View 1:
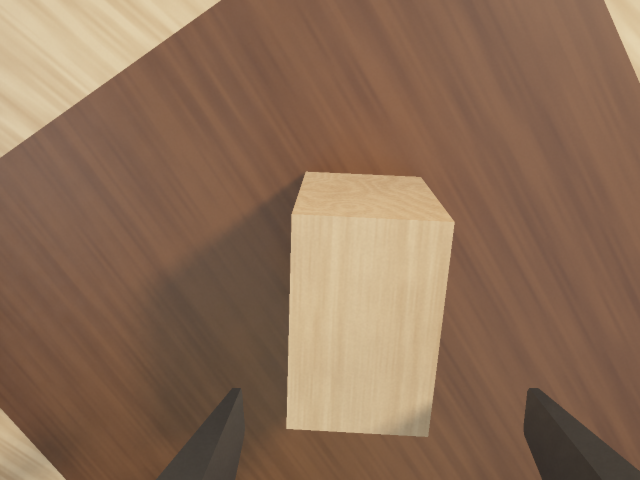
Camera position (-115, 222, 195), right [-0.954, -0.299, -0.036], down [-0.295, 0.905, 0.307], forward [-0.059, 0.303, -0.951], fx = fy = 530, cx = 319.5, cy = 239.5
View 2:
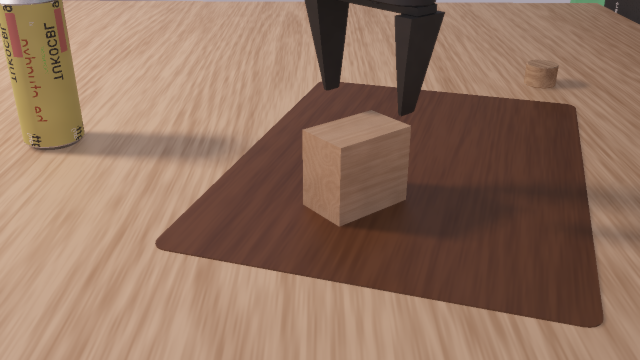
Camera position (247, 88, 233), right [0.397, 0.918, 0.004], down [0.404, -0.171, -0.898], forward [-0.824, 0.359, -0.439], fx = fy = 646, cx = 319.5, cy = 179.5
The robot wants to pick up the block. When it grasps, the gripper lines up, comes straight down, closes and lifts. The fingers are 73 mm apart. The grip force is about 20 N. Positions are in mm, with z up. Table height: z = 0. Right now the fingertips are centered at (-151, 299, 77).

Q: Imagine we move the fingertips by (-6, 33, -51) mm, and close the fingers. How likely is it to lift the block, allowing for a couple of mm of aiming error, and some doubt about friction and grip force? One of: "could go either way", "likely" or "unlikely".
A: unlikely

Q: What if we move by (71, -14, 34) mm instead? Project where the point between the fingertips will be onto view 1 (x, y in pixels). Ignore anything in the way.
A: (58, 354)

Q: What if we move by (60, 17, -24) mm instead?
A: (173, 351)
